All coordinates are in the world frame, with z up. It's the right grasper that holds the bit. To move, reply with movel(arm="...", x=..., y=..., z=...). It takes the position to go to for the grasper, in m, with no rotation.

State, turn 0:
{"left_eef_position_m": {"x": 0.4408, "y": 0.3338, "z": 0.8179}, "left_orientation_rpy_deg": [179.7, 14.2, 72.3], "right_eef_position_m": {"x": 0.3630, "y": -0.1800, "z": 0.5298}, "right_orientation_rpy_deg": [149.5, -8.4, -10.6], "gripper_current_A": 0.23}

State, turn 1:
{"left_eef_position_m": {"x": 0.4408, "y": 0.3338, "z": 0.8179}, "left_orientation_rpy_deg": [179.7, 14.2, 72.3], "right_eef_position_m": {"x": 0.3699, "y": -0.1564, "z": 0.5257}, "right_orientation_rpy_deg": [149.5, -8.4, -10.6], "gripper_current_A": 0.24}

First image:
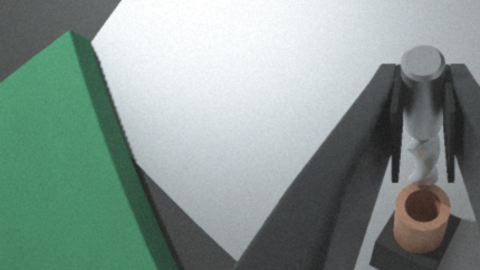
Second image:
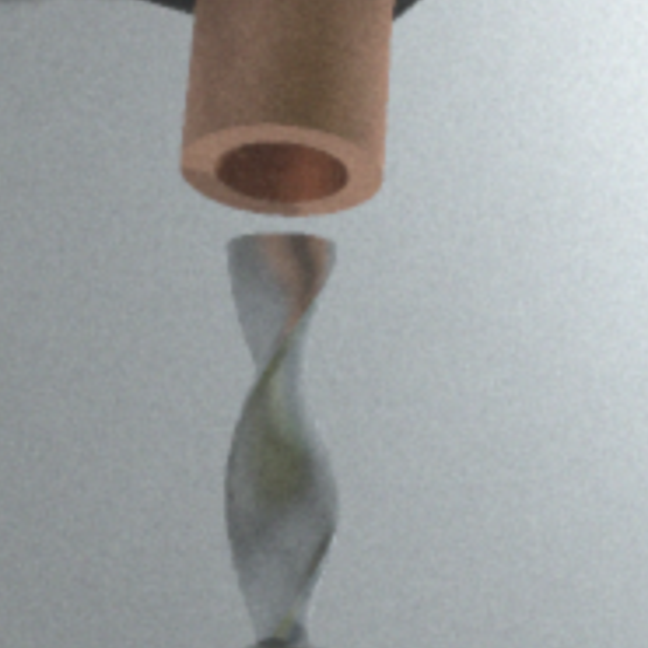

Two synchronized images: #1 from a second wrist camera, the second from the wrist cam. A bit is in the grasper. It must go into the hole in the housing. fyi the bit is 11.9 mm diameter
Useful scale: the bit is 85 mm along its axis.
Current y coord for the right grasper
-0.1564 m
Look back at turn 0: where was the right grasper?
{"x": 0.3630, "y": -0.1800, "z": 0.5298}
